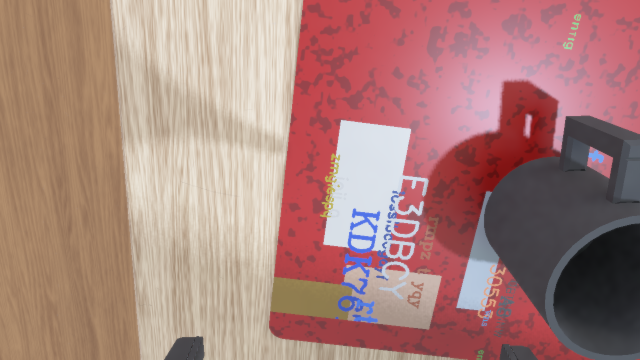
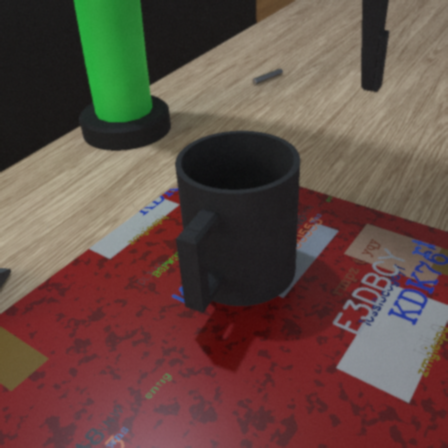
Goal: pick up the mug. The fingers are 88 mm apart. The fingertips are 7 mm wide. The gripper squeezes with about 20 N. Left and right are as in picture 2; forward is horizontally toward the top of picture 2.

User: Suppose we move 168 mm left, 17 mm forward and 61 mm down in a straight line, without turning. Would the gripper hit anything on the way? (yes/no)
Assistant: no
